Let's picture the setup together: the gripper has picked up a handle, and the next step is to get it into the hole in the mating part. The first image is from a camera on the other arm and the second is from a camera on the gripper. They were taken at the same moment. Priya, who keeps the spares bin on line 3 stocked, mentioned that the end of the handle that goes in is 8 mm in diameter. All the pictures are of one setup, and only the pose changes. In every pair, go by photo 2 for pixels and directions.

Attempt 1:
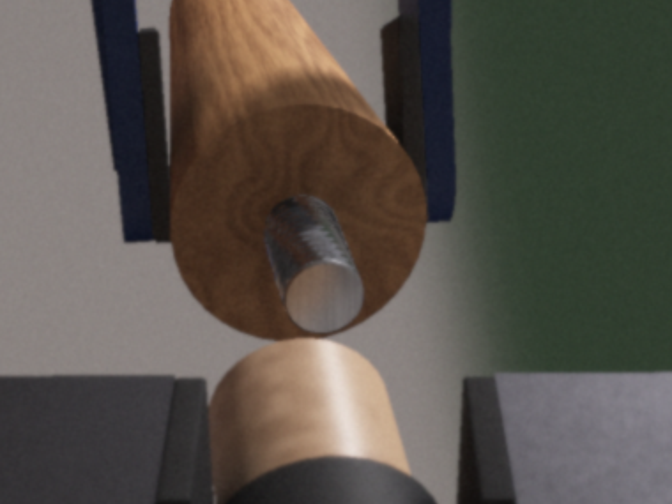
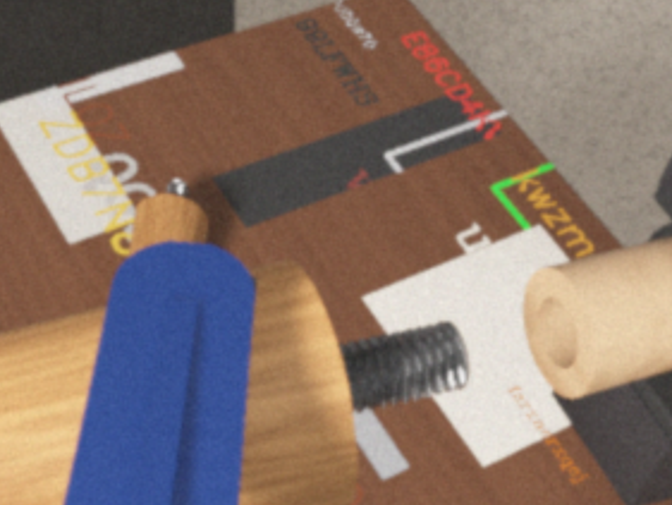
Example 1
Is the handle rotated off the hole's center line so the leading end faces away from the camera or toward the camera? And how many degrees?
3 degrees toward
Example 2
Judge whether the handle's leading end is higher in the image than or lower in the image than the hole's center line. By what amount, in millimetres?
0.7 mm higher
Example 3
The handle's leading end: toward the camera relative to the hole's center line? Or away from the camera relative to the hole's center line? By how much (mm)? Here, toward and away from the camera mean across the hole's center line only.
4.7 mm toward
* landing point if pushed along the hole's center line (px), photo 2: (575,322)
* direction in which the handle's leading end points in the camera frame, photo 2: [0.93, -0.22, 0.31]

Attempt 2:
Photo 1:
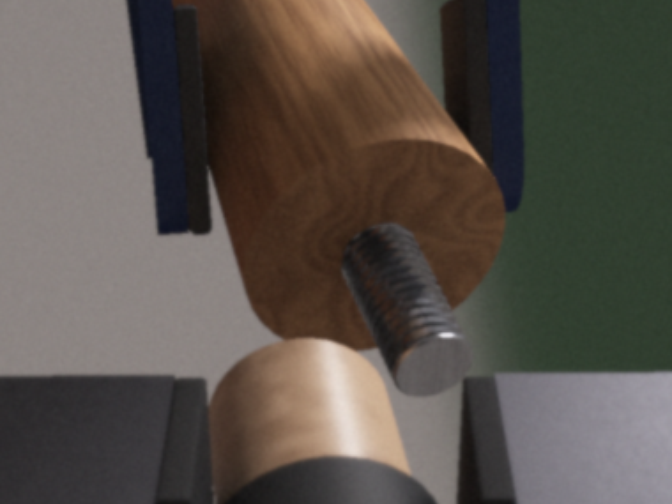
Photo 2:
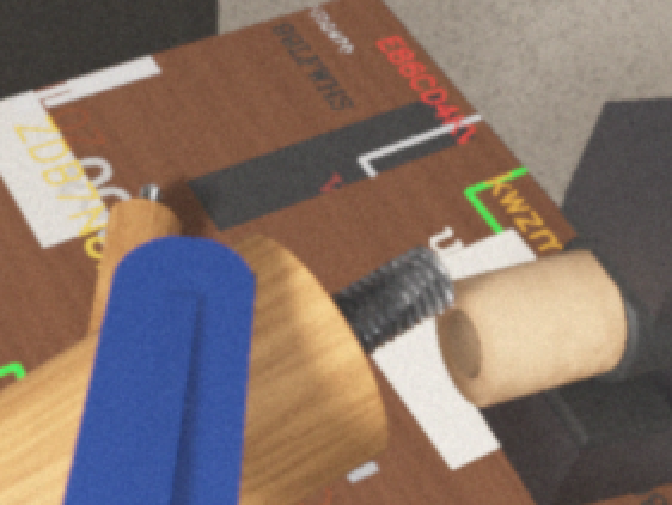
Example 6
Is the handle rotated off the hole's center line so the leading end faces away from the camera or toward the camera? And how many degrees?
0 degrees
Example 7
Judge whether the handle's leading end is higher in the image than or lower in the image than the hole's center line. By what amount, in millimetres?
8.4 mm higher
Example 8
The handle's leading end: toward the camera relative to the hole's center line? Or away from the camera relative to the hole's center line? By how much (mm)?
10.0 mm toward
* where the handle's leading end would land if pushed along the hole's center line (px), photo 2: (483,263)
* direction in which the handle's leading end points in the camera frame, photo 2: [0.80, -0.50, 0.33]

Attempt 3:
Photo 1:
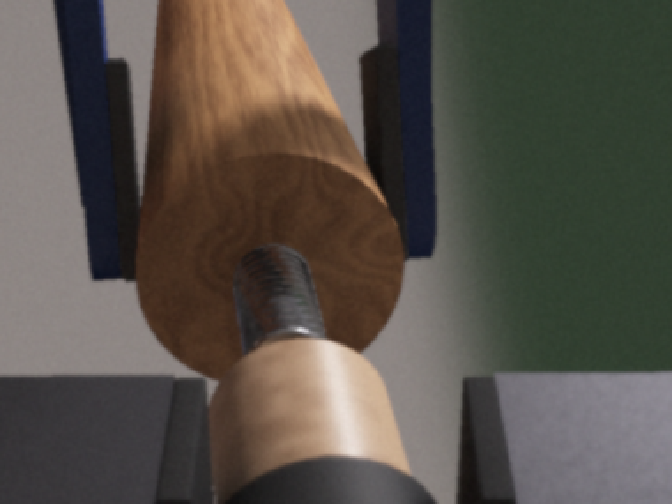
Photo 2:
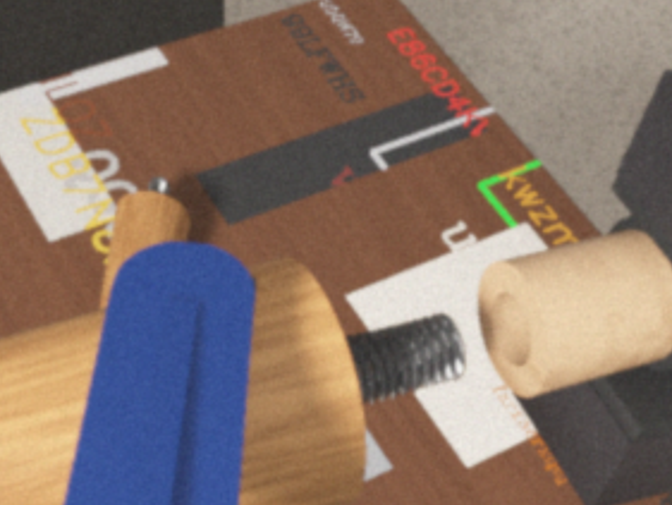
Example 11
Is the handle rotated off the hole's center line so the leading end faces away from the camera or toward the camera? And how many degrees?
0 degrees
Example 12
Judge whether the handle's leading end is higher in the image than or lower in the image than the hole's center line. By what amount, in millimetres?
0.0 mm
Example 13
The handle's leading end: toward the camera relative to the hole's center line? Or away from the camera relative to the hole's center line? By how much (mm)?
0.0 mm
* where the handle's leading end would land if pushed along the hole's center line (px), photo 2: (511,329)
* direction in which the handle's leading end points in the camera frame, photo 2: [0.90, -0.25, 0.36]

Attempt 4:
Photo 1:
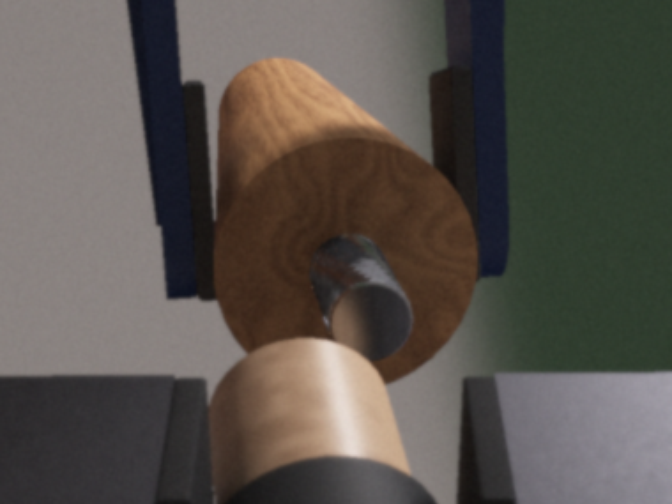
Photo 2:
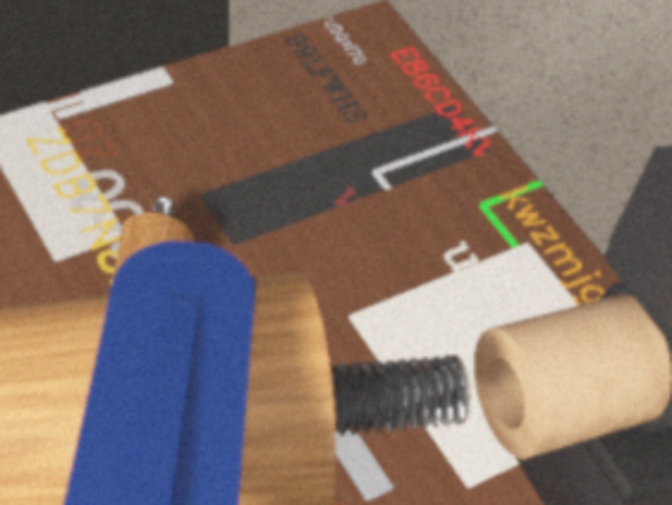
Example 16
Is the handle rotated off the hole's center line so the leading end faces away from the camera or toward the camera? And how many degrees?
7 degrees toward
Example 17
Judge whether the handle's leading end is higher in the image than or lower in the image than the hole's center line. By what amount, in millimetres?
1.8 mm higher
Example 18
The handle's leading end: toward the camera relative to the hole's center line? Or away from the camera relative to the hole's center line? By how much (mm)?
8.2 mm toward
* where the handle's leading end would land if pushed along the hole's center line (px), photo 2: (533,369)
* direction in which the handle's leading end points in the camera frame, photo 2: [0.97, -0.08, 0.24]

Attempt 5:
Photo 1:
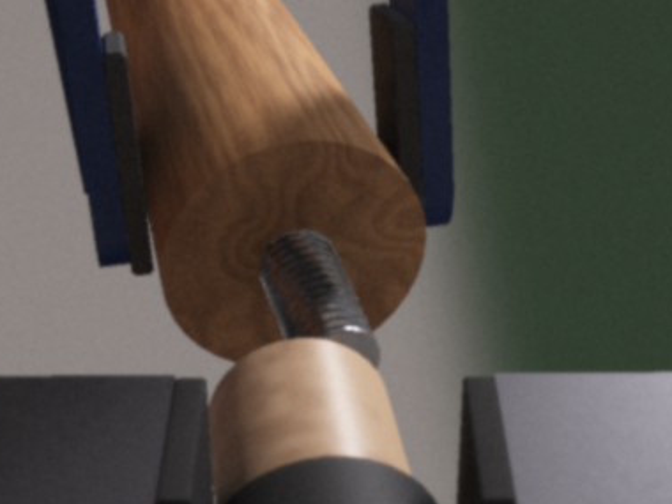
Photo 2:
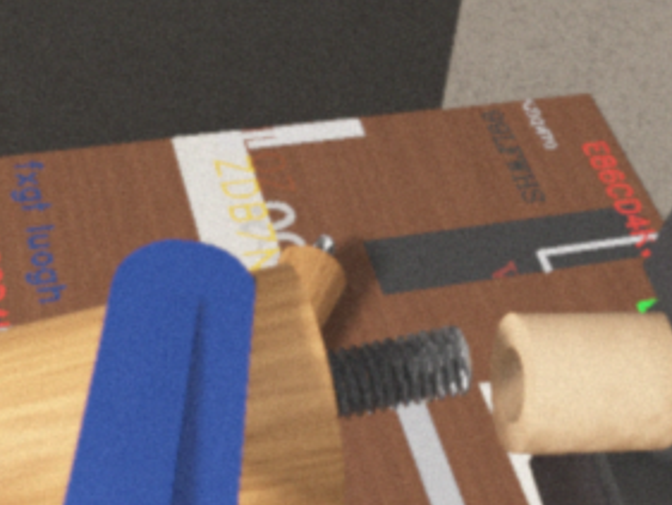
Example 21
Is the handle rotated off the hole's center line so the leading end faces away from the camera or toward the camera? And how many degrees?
1 degree toward
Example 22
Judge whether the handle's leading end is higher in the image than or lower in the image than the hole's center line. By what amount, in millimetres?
2.8 mm higher
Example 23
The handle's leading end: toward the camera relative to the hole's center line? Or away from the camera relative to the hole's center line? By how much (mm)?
3.6 mm toward
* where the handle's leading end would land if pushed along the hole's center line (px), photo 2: (522,358)
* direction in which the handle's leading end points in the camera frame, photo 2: [0.96, -0.20, 0.21]
